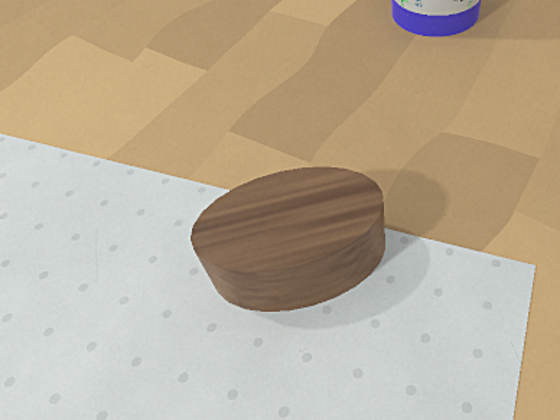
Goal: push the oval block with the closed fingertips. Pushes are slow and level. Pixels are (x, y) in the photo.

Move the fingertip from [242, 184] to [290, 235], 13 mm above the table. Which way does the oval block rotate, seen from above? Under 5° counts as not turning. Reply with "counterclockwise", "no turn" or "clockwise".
no turn
